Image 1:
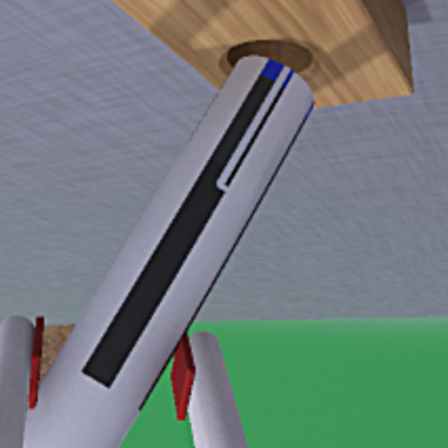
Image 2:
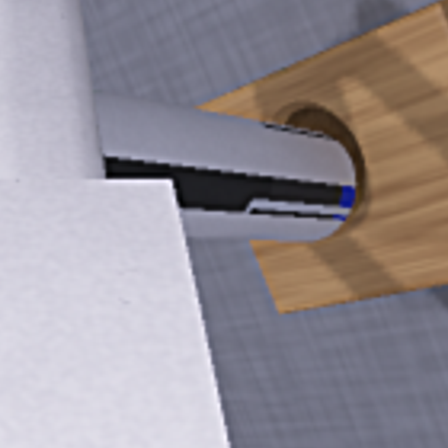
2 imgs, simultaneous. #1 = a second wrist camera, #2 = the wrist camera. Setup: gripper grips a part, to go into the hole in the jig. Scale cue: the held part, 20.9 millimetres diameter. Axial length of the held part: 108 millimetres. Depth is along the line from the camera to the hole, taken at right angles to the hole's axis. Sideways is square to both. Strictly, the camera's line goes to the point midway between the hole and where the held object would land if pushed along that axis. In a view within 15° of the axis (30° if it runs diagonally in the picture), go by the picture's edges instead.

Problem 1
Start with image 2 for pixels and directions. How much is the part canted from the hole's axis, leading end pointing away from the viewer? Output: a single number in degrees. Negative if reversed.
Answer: 20.4

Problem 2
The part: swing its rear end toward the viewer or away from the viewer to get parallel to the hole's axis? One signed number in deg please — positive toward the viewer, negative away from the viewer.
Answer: -20.4

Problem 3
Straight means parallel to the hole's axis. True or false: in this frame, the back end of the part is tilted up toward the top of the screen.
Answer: True

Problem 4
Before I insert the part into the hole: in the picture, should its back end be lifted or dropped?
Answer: Dropped

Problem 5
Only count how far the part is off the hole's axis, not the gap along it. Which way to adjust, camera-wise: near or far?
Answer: Far.
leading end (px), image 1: (274,86)
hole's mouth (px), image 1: (269,65)
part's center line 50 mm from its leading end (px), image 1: (172,259)
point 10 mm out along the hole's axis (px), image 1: (270,101)
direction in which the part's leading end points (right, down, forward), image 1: [0.52, -0.85, 0.14]
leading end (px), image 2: (307,186)
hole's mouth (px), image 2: (314,162)
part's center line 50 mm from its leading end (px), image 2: (144,167)
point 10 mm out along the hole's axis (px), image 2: (282,180)
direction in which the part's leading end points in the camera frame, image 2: [0.71, 0.12, 0.69]
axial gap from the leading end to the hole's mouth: 0.0082 m
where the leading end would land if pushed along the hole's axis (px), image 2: (333,171)
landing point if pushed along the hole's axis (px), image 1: (273,56)
